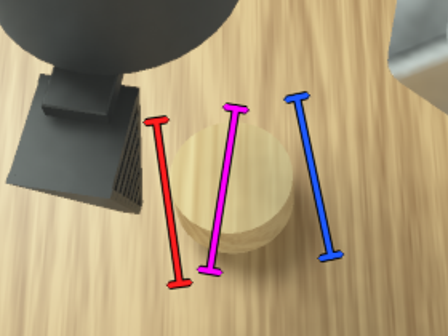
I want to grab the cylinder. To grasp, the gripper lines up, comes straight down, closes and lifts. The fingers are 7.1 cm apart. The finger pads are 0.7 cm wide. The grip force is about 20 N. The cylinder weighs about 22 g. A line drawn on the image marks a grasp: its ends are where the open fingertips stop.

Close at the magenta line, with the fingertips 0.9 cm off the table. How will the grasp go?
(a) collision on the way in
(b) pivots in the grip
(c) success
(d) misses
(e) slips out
c
